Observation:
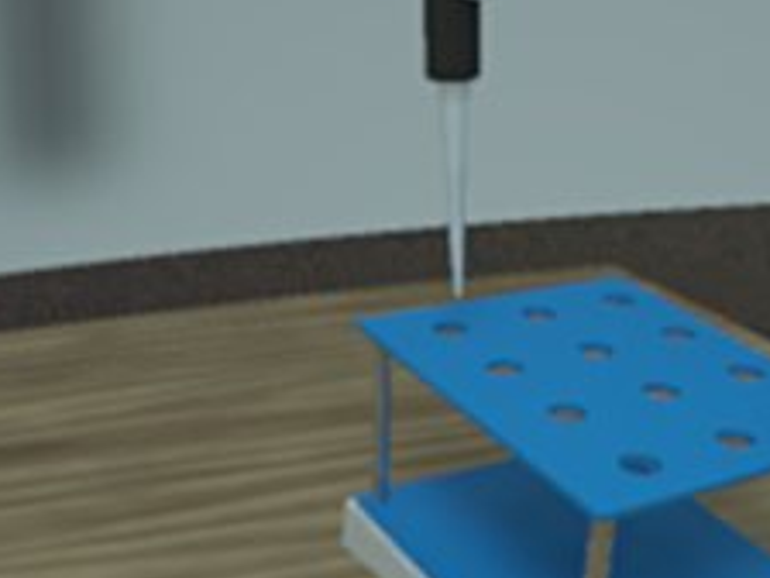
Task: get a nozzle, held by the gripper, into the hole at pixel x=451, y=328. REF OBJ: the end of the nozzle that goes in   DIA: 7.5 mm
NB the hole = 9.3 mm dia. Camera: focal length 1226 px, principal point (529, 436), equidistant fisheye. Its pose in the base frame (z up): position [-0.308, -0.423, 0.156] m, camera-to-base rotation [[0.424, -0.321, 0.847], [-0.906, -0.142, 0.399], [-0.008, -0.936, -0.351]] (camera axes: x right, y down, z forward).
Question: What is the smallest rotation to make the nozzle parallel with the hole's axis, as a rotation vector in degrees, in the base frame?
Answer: [4, 0, 0]

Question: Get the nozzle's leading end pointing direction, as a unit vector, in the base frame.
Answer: [0.08, 0.04, -1.00]

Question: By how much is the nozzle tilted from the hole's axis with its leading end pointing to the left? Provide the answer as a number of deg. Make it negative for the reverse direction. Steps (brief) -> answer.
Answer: Leading end at (458, 294)
50 mm back along its center line: (453, 97)
If it were straight, that would be at (468, 98)
The difference has a component of 14.5 px to the left
At about 4.21 px/mm, that's 14.5 / 4.21 = 3.4 mm
Its rear end leans asin(3.4 / 50) = 4° that way, so its leading end points to the right
Answer: -4

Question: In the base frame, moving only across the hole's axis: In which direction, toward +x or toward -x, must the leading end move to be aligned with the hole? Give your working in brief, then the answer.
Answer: Move to the right ≈ -1.5 mm, along [0.46, -0.88, -0.07]
Move further from the camera ≈ 12.7 mm, along [0.88, 0.46, 0.12]
x: -1.5 × 0.46 + 12.7 × 0.88 = 10.5 mm
Answer: +x

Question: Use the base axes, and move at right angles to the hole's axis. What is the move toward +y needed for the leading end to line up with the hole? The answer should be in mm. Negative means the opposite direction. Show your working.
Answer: Move to the right ≈ -1.5 mm, along [0.46, -0.88, -0.07]
Move further from the camera ≈ 12.7 mm, along [0.88, 0.46, 0.12]
y: -1.5 × -0.88 + 12.7 × 0.46 = 7.2 mm
Answer: 7.2
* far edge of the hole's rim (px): (451, 322)
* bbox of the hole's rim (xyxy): [433, 322, 468, 335]
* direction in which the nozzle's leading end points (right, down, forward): [0.00, 0.90, 0.43]
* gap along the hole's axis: 14.6 mm
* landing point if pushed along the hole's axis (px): (455, 347)
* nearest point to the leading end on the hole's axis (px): (453, 277)
